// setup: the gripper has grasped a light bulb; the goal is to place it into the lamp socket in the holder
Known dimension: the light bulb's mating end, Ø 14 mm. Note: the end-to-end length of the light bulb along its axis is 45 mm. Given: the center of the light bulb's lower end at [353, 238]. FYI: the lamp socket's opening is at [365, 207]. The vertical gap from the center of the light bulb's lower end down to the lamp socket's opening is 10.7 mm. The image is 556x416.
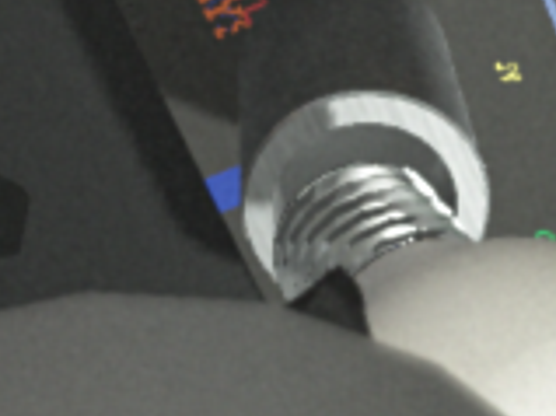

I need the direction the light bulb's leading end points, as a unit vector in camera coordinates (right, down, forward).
[-0.27, -0.35, 0.90]
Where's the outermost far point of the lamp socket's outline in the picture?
[376, 289]
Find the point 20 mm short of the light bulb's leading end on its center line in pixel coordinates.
[454, 372]
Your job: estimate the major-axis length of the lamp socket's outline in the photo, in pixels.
186 px
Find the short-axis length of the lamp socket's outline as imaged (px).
167 px
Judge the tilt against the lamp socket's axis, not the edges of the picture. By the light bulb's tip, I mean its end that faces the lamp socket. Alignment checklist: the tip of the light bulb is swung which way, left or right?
left
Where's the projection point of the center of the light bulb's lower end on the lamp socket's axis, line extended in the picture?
[374, 268]
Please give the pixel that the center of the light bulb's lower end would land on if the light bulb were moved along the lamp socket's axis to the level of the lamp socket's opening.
[345, 179]
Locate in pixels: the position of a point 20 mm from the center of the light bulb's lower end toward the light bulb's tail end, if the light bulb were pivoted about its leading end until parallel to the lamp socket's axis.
[371, 374]
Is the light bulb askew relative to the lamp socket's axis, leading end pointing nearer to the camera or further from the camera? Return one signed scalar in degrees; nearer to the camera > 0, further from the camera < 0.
3
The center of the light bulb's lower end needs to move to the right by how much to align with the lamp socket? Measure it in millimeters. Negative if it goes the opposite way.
1.3
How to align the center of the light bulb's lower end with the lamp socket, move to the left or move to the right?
right
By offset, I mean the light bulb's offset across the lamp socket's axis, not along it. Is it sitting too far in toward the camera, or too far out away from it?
Too far in toward the camera
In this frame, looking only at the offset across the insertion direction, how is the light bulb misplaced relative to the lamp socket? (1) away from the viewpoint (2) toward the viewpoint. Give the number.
2
